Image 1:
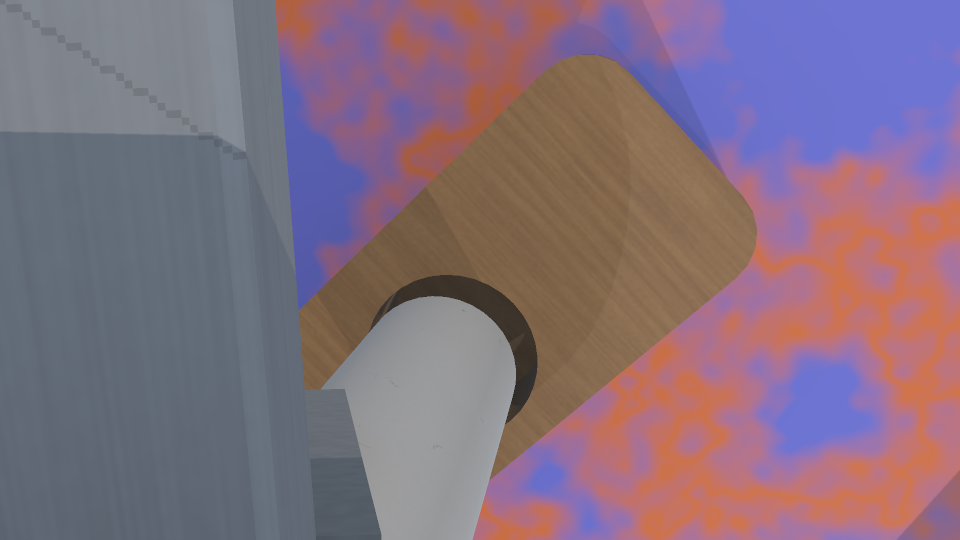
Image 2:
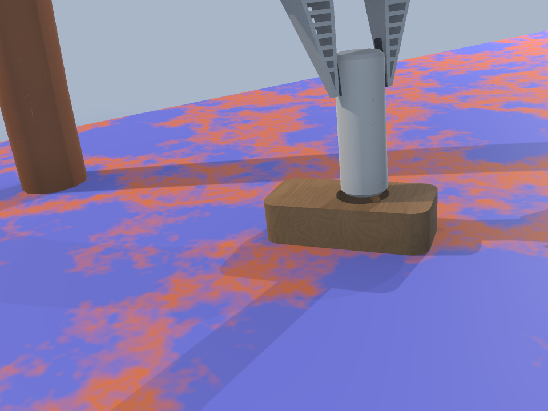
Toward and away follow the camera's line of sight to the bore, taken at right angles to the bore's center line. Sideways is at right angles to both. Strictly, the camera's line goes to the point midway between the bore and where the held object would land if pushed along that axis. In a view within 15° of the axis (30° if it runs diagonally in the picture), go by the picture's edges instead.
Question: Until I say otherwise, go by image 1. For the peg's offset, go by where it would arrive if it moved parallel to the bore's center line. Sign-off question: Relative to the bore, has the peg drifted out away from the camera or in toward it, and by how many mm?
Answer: Out away from the camera, 1 mm
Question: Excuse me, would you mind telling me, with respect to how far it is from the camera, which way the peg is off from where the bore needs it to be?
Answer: Too far from the camera
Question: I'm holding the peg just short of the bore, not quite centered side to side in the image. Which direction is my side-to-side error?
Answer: Leftward.
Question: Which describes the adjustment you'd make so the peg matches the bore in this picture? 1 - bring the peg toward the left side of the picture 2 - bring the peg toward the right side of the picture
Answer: 2
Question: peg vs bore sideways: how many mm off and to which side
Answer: 1 mm, left
